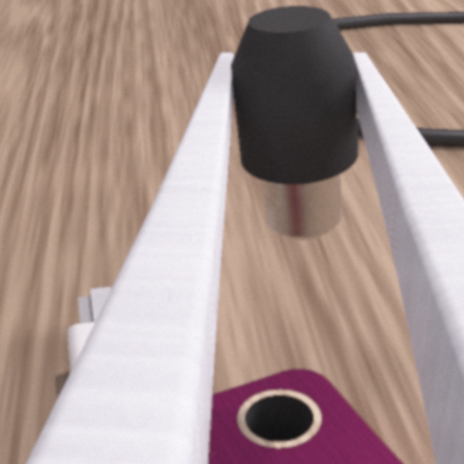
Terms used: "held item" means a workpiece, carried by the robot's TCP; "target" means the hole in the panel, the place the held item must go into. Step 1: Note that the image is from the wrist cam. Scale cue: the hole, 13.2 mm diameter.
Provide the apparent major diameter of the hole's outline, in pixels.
69 px

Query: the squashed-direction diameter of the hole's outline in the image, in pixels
48 px

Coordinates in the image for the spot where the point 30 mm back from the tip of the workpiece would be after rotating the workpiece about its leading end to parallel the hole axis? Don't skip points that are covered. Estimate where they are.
[305, 64]

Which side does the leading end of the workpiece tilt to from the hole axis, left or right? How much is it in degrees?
Right, 4°

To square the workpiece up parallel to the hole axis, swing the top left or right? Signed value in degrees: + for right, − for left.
4

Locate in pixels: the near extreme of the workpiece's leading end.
[305, 240]

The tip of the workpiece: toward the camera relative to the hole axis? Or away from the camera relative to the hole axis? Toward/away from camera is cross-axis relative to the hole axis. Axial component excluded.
Away

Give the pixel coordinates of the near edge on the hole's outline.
[278, 442]

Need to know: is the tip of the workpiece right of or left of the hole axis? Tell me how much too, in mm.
Right, 4 mm

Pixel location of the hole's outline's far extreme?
[279, 394]

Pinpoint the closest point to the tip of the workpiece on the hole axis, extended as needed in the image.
[278, 246]

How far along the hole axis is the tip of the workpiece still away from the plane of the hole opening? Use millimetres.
42 mm

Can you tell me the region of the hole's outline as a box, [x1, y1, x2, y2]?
[244, 394, 313, 442]

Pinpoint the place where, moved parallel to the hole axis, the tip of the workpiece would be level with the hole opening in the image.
[302, 395]

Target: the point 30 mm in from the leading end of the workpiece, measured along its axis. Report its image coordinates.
[292, 64]

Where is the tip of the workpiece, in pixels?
[304, 225]

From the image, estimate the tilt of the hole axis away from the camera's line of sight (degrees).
43°

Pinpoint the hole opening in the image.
[279, 417]
